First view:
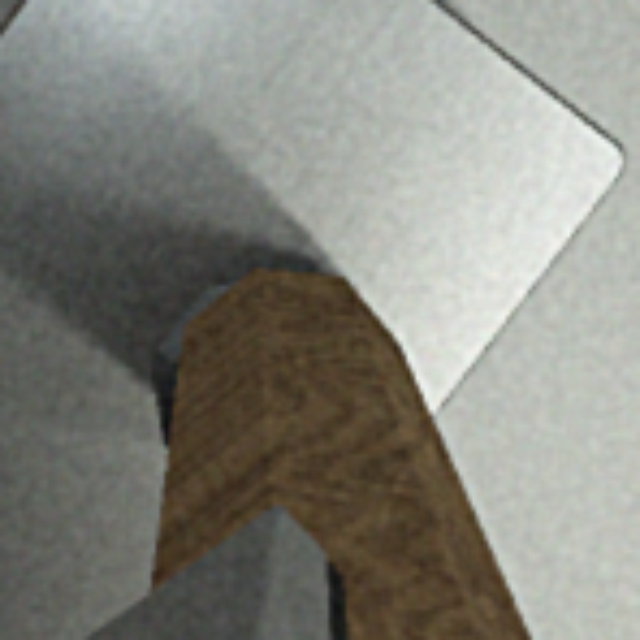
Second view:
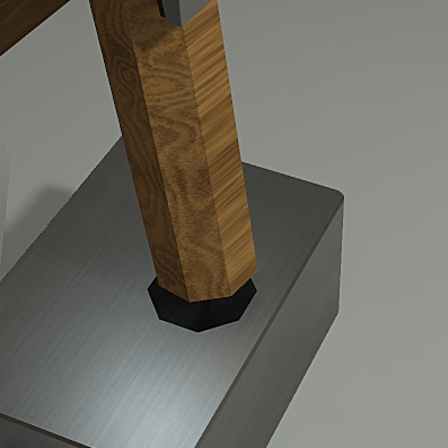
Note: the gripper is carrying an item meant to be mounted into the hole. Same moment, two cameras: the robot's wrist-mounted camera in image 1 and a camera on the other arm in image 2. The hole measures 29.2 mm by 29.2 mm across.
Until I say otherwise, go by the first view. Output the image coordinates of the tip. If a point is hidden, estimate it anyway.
[288, 374]
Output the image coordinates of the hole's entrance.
[264, 383]
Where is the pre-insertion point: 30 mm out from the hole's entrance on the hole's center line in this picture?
[290, 475]
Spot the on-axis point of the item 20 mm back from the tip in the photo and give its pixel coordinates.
[295, 424]
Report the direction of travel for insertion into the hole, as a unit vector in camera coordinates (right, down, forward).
[-0.19, -0.20, 0.96]
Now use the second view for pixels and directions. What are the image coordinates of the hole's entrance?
[202, 290]
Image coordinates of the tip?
[207, 266]
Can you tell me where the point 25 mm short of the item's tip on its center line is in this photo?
[194, 201]
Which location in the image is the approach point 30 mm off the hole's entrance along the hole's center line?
[195, 215]
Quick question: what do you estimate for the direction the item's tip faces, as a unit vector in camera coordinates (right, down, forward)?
[0.06, 0.70, 0.72]
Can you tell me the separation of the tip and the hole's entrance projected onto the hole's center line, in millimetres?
5.8
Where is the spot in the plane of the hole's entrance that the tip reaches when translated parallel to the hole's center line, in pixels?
[208, 280]
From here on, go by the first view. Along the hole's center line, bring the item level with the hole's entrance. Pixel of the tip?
[283, 359]
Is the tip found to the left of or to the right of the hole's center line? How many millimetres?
3.3 mm right
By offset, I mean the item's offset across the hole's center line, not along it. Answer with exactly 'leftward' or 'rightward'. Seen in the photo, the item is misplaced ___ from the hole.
rightward
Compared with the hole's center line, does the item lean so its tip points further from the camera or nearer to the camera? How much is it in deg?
4 degrees further
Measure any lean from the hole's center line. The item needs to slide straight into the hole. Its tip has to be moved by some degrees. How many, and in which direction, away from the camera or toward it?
4 degrees, toward the camera.
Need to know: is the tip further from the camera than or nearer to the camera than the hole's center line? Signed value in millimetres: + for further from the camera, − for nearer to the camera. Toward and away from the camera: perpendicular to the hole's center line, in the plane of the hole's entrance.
-2.5
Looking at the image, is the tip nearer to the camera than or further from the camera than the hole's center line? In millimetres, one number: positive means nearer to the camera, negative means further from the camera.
2.5
